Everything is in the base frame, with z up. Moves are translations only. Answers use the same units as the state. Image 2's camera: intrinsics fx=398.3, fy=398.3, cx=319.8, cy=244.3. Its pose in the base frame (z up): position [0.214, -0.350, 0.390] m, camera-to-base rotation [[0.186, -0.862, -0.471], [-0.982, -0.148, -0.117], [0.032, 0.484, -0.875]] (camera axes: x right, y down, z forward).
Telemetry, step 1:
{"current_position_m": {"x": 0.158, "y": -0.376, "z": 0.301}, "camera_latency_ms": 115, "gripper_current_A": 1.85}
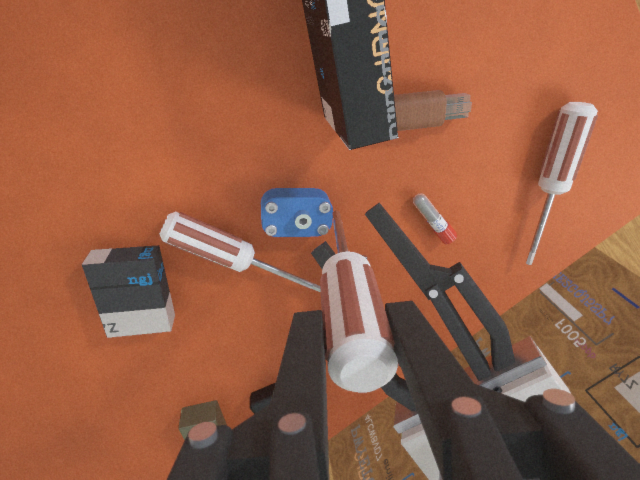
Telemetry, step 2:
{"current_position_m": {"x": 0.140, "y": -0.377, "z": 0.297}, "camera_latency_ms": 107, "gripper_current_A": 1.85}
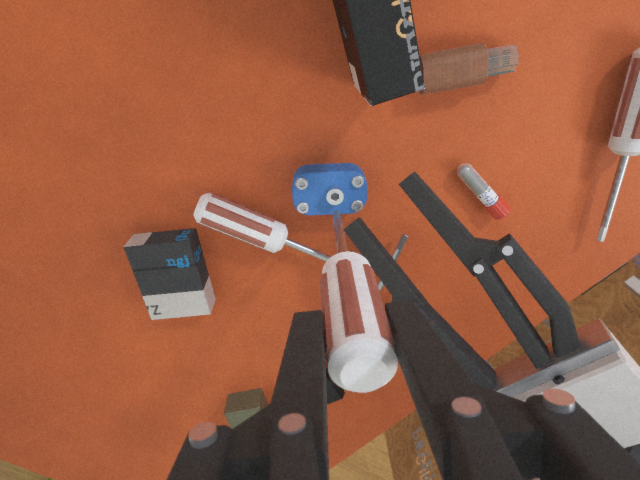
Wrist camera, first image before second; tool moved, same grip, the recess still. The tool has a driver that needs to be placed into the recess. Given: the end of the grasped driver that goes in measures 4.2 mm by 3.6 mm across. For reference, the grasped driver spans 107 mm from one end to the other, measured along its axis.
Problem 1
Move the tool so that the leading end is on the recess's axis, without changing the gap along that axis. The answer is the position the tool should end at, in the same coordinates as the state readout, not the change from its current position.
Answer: {"x": 0.141, "y": -0.377, "z": 0.297}
